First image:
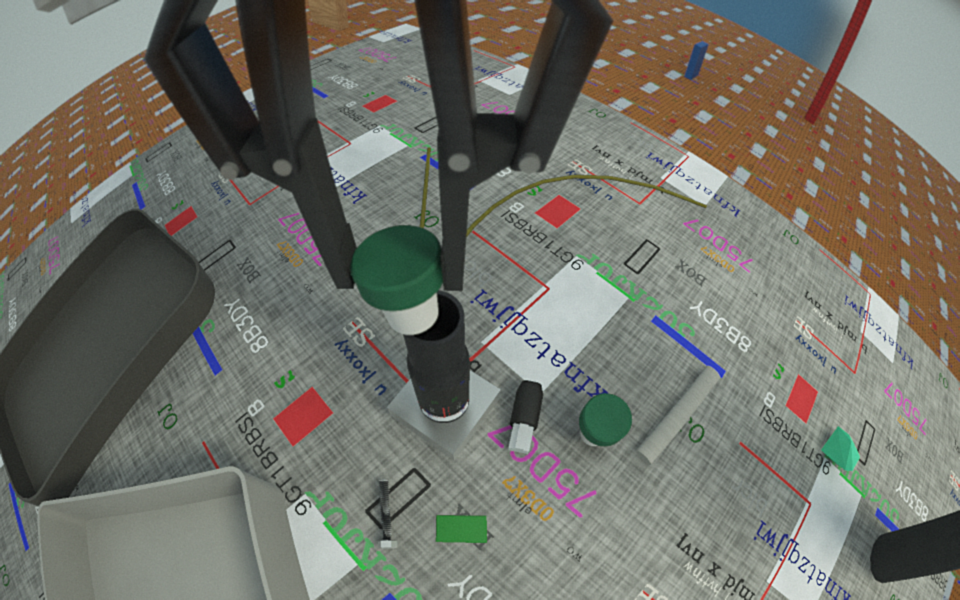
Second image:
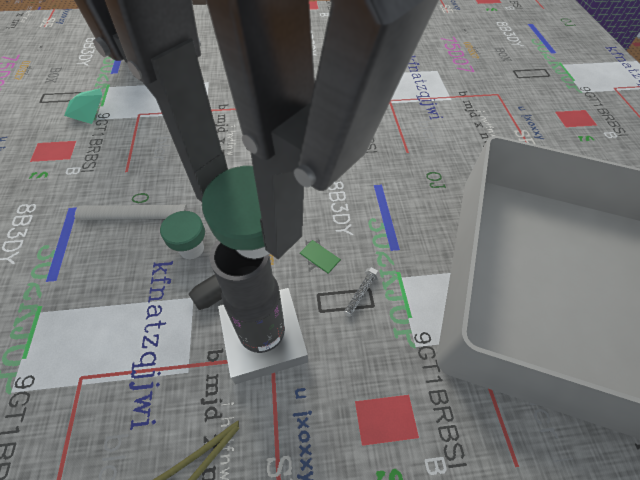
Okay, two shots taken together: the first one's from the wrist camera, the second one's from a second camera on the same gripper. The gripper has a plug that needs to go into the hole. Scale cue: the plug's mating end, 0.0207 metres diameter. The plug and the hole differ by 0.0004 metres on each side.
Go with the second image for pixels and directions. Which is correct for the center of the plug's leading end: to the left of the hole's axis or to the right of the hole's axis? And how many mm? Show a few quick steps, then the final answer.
Lower end at [255, 237], hole at [239, 254]
Gap along the axis ≈ 11.4 mm
Pushed straight in, it lands at [258, 252]
Its miss has a component of 19.1 px to the right
Scale that way ≈ 2.37 px/mm
Offset = 19.1 / 2.37 = 8.1 mm
So: Right, 8.1 mm
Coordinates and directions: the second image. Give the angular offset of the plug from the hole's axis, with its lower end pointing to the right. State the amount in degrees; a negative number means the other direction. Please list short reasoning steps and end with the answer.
Lower end at [255, 237]
20 mm back along its center line: [248, 213]
If it were straight, that would be at [249, 206]
The difference has a component of 2.0 px to the left
At about 2.81 px/mm, that's 2.0 / 2.81 = 0.7 mm
Its top leans asin(0.7 / 20) = 2° that way, so its lower end points to the right
So: 2
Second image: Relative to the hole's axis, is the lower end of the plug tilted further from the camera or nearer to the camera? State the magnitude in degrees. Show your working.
Lower end at [255, 237]
20 mm back along its center line: [248, 213]
If it were straight, that would be at [249, 206]
The difference has a component of 6.1 px nearer to the camera
At about 2.18 px/mm, that's 6.1 / 2.18 = 2.8 mm
Its top leans asin(2.8 / 20) = 8° that way, so its lower end points further from the camera
So: Further, 8 degrees
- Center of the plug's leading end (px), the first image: [412, 313]
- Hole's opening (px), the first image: [432, 316]
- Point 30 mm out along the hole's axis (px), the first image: [425, 268]
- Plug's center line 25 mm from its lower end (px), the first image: [397, 264]
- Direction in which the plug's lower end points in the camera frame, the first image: [0.07, 0.64, 0.77]
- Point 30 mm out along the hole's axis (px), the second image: [226, 211]
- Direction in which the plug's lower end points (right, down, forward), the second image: [-0.03, 0.43, 0.90]
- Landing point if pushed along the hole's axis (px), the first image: [416, 329]
